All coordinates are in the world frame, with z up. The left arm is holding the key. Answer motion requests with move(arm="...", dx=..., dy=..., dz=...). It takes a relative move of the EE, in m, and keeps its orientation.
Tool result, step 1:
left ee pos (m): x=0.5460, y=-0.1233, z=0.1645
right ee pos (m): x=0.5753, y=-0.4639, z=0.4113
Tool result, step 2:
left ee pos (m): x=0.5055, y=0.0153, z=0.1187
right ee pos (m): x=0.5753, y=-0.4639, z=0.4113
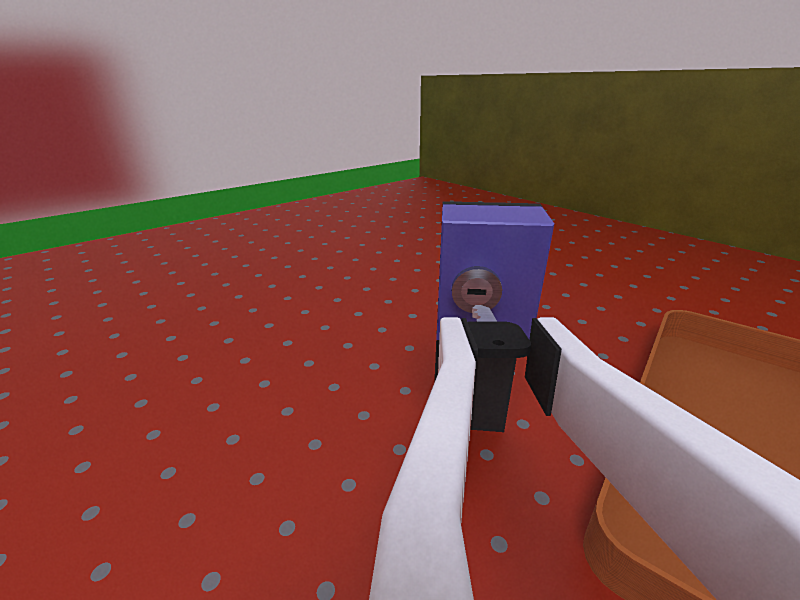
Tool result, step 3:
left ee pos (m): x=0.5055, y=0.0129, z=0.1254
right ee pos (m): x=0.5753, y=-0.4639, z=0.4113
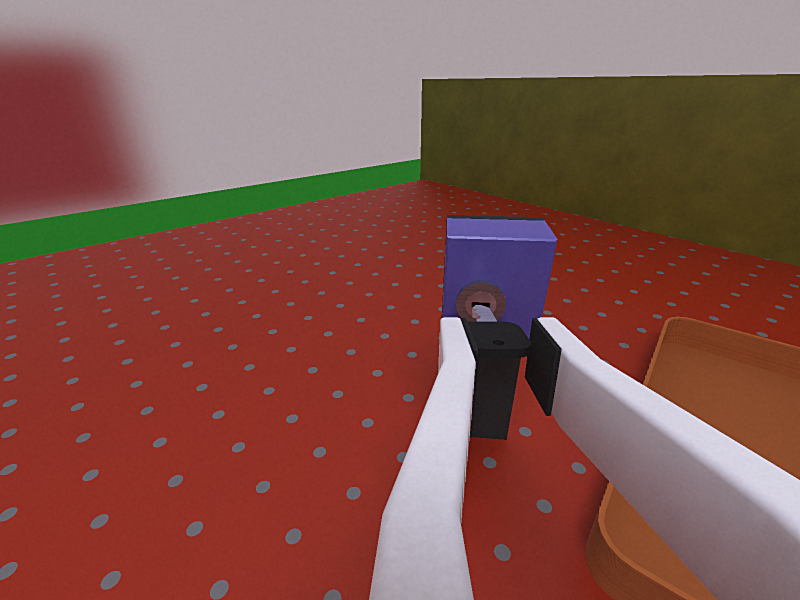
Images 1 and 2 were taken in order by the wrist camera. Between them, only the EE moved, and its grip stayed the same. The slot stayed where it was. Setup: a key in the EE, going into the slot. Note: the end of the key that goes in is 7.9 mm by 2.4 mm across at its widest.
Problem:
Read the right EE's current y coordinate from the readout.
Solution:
-0.4639 m
